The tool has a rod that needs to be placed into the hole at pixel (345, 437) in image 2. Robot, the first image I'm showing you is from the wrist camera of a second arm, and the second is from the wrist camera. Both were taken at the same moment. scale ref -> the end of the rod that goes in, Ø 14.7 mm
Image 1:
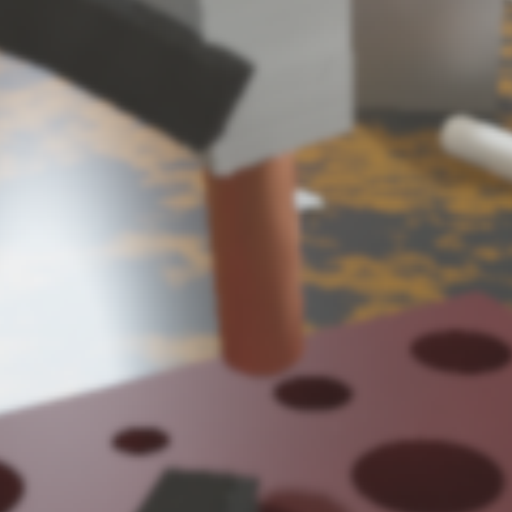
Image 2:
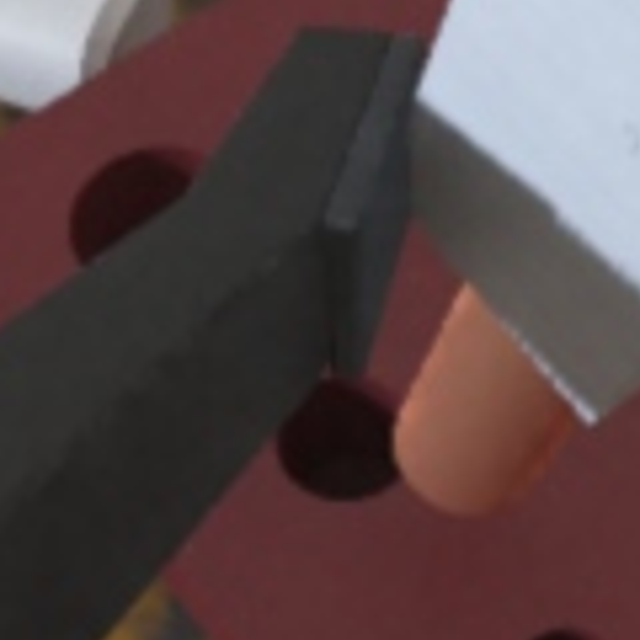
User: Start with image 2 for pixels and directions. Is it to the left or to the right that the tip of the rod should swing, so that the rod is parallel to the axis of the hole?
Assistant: right
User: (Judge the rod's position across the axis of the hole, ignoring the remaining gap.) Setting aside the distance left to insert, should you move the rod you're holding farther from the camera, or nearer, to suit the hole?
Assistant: Farther
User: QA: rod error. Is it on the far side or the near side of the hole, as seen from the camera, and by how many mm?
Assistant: Near side, 8 mm
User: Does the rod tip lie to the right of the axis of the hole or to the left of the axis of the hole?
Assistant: right
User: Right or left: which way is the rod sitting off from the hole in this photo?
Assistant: right
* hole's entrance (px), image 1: [312, 393]
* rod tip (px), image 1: [262, 358]
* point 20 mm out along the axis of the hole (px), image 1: [314, 294]
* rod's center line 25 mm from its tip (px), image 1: [253, 238]
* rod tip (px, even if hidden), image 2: [463, 453]
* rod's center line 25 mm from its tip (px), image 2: [527, 347]
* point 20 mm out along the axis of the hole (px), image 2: [333, 354]
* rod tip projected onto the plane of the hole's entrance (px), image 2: [463, 500]
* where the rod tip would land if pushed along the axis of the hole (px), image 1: [263, 421]
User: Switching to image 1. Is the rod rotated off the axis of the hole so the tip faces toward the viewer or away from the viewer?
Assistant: away
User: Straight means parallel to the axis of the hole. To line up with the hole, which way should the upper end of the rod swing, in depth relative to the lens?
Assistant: Away from the lens
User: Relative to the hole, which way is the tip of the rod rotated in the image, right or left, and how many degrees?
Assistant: Right, 3.0 degrees
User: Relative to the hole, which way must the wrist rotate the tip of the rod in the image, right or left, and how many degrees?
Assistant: Left, 3.0 degrees
